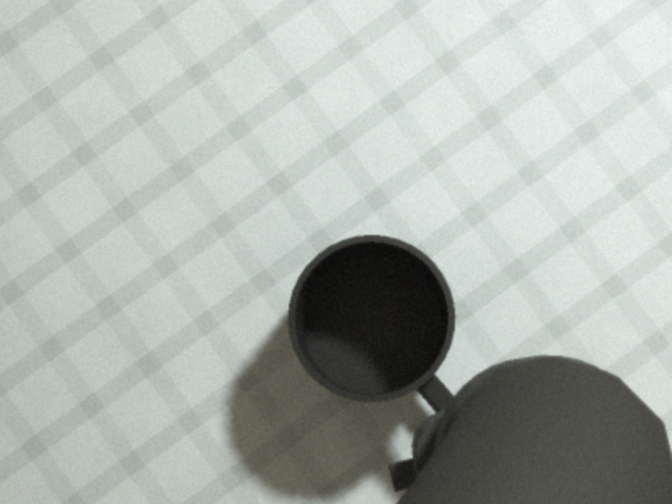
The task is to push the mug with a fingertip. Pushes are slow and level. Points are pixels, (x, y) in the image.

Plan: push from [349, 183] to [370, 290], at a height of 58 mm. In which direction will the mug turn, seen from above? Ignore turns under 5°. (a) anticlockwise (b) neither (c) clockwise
b
